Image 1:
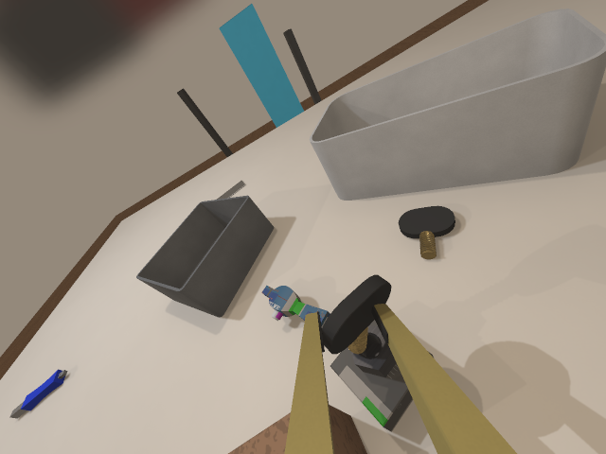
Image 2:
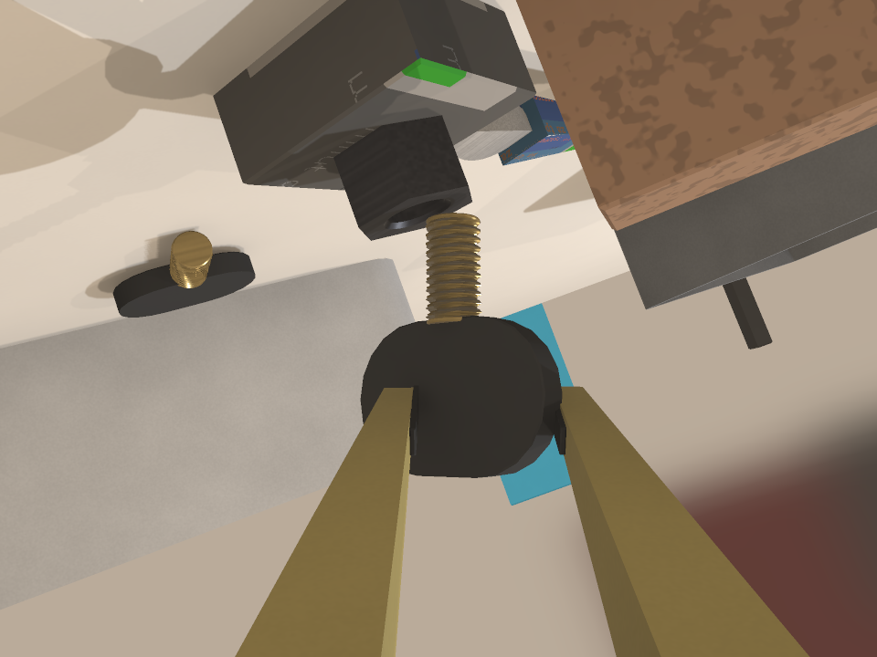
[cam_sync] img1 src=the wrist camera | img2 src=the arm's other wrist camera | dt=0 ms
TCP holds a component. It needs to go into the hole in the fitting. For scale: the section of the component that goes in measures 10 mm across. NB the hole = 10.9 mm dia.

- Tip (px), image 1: (356, 344)
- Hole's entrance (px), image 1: (369, 345)
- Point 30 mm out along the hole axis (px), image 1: (349, 321)
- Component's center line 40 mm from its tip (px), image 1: (358, 302)
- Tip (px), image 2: (453, 219)
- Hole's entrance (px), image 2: (417, 214)
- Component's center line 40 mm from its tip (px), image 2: (454, 446)
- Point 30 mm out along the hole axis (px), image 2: (476, 374)
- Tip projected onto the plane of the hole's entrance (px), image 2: (447, 205)
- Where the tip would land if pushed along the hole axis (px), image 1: (358, 346)
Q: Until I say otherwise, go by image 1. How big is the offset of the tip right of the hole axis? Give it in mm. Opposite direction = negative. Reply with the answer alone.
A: -5.7
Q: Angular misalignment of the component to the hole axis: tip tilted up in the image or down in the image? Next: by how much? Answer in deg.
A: Down, 1 degree
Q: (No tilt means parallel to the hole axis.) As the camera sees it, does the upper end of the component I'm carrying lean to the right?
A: Yes
